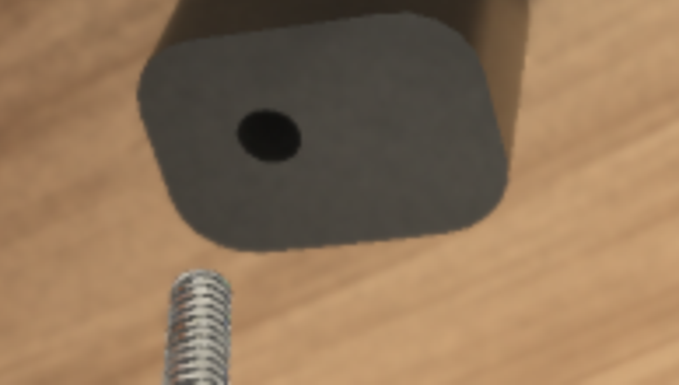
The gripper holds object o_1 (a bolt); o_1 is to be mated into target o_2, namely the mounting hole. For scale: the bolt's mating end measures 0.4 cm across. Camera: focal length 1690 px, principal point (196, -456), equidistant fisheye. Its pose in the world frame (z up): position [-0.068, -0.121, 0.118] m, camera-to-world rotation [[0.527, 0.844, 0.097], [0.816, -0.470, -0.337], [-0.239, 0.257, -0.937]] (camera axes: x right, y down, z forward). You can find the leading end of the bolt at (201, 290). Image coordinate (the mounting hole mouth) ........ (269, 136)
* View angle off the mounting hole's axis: 37°
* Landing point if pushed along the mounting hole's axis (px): (262, 130)
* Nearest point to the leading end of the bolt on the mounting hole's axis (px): (209, 296)
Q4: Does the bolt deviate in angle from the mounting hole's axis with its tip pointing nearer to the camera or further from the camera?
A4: Further
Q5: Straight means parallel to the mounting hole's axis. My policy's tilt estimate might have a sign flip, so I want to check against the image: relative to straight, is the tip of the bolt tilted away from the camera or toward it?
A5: The tip is tilted away from the camera.
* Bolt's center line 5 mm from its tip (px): (198, 340)
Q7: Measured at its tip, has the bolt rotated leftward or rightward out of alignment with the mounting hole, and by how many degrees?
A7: Leftward, 11°
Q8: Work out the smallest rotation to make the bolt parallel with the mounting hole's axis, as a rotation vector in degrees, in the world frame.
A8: [11, -4, 0]
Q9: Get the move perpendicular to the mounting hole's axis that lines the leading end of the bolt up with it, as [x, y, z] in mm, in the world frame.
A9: [0.6, 0.2, 0.0]
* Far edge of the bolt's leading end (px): (193, 312)
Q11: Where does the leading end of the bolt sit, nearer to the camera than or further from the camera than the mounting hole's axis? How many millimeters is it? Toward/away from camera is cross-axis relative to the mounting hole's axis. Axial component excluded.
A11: 0.3 mm nearer
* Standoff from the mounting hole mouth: 18.3 mm
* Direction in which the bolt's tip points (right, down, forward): [0.04, -0.23, 0.97]
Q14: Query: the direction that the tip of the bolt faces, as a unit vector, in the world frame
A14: [-0.08, -0.19, -0.98]
